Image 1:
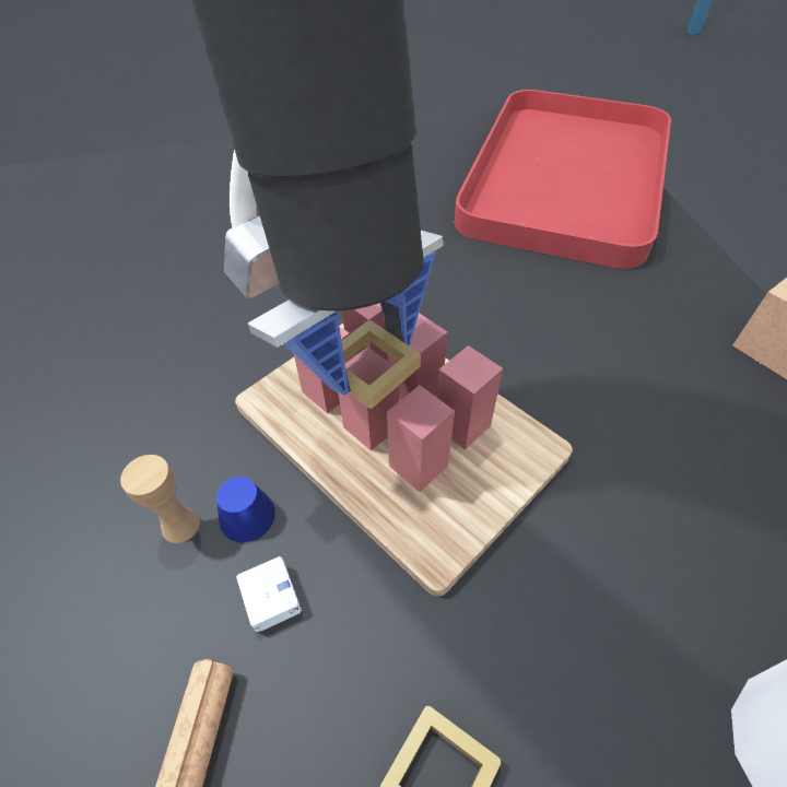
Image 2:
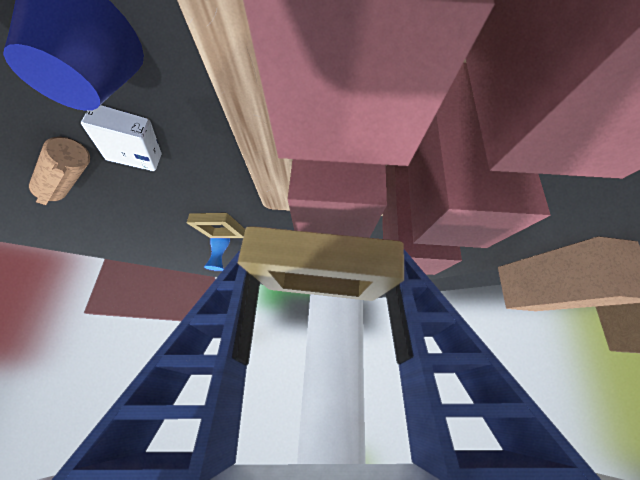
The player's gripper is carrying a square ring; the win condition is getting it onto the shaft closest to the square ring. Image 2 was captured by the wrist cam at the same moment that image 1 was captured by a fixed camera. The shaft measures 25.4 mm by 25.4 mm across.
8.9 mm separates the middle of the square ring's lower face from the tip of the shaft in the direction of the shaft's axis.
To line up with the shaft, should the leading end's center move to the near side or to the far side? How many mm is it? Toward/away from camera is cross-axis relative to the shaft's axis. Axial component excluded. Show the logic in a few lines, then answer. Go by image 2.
Image 2: leading end at (323, 256), shaft at (333, 223)
Image 1: leading end at (370, 368), shaft at (367, 370)
Let g be the gap along the axis, d the offset away from image 2's camera, and s the offset to the right in image 2
s ≈ -2.7 mm
In image 2 it looks 10.7 mm out along the axis: 0.91 g + 0.42 d + 0.01 s = 10.7
In image 1 it looks 1.0 mm out along the axis: 0.66 g - 0.57 d + 0.5 s = 1.0
Solving: g = 8.9 mm, d = 6.2 mm
Answer: Near side, 6.2 mm
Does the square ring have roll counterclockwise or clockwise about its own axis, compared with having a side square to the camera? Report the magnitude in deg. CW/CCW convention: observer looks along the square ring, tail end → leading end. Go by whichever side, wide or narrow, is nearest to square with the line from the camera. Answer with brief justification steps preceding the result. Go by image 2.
Across its leading end, its midline runs from (262, 250) to (386, 263)
Square to the camera, that would run from (261, 249) to (385, 263)
So it's rolled about 2° counterclockwise
Answer: Counterclockwise, 2°
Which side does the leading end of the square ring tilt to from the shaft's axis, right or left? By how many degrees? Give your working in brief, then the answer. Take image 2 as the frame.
Leading end at (323, 256)
10 mm back along its center line: (319, 288)
If it were straight, that would be at (321, 288)
The difference has a component of 1.5 px left
At about 3.34 px/mm, that's 1.5 / 3.34 = 0.4 mm
Its tail end leans asin(0.4 / 10) = 2° that way, so its leading end points right
Answer: Right, 2°
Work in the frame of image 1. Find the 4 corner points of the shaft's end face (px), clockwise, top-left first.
(335, 370), (367, 346), (399, 369), (366, 395)
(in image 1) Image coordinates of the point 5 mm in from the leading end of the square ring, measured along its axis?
(369, 362)
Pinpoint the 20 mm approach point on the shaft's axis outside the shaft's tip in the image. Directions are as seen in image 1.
(365, 345)
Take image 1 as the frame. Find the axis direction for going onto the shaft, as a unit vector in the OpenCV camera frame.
[0.01, 0.62, 0.78]
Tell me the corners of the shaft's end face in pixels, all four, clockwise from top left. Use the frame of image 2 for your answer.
(287, 199), (386, 205), (367, 240), (295, 236)
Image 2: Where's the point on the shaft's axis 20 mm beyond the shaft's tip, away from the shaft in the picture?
(330, 289)
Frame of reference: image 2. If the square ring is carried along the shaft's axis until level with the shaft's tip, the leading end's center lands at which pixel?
(324, 230)
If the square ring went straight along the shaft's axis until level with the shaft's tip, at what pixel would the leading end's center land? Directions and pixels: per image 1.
(371, 378)
